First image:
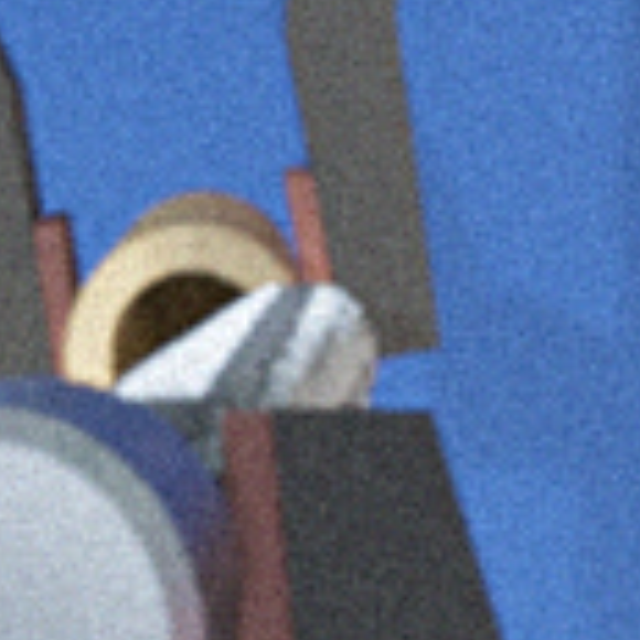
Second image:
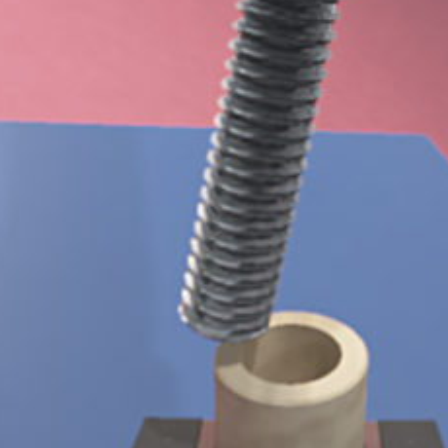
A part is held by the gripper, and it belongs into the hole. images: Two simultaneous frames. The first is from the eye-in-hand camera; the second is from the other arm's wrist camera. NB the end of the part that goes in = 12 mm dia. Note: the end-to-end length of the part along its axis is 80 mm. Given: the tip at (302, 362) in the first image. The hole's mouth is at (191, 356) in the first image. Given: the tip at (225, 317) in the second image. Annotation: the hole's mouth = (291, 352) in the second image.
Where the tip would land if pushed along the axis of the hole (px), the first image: (301, 355)
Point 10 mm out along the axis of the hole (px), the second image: (292, 282)
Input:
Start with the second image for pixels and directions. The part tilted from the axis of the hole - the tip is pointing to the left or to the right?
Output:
Left
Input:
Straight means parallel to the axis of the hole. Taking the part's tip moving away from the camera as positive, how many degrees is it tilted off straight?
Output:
2°
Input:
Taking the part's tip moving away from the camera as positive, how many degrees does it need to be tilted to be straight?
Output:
-2°
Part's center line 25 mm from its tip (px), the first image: (238, 419)
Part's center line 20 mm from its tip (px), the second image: (254, 175)
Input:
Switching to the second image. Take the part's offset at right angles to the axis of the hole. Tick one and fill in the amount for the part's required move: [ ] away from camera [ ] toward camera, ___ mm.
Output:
Toward camera, 2.1 mm
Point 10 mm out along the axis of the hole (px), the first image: (187, 373)
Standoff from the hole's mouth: 4.0 mm
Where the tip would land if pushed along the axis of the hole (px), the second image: (225, 344)
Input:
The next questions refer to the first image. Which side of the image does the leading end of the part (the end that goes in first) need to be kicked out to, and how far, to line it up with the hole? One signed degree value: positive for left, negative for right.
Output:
11°
